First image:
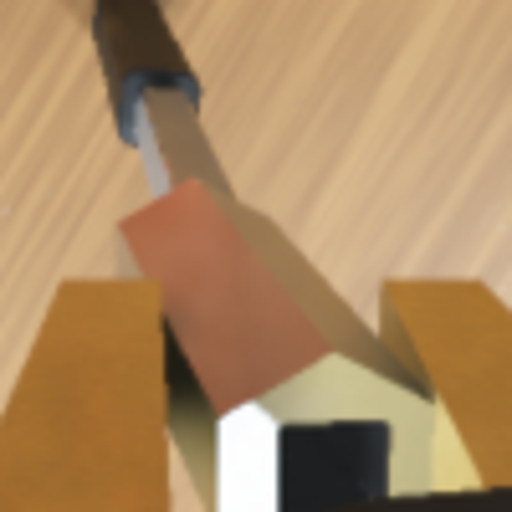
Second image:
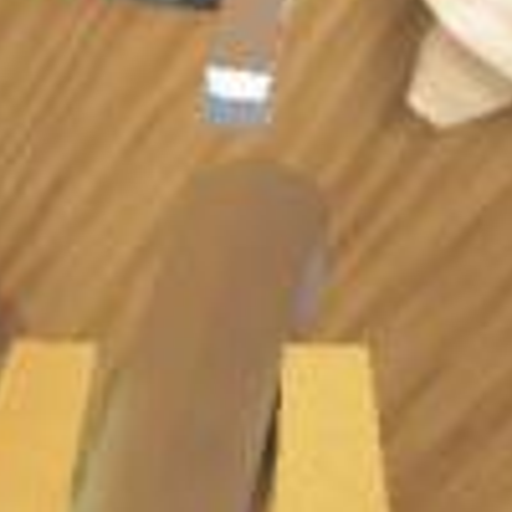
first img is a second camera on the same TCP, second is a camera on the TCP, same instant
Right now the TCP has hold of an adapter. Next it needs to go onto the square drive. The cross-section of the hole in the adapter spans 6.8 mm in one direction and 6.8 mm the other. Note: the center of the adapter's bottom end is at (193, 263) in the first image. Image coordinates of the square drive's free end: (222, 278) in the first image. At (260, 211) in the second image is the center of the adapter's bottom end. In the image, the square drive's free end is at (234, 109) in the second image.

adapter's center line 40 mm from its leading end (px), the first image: (305, 437)
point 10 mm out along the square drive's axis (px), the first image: (235, 312)
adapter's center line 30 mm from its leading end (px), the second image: (192, 444)
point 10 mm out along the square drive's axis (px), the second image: (221, 171)
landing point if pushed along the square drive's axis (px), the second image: (271, 147)
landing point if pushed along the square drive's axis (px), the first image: (182, 231)
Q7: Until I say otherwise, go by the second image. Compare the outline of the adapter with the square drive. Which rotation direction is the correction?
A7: Clockwise
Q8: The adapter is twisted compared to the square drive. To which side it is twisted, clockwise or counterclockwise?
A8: Counterclockwise
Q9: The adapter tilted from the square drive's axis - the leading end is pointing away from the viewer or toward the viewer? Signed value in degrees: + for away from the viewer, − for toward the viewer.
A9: -1.6
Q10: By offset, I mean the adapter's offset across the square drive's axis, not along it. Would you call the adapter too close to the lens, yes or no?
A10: No
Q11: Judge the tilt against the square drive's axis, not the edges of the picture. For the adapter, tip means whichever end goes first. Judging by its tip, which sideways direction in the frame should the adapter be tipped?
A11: Left
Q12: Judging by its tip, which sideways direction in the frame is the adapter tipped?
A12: Right
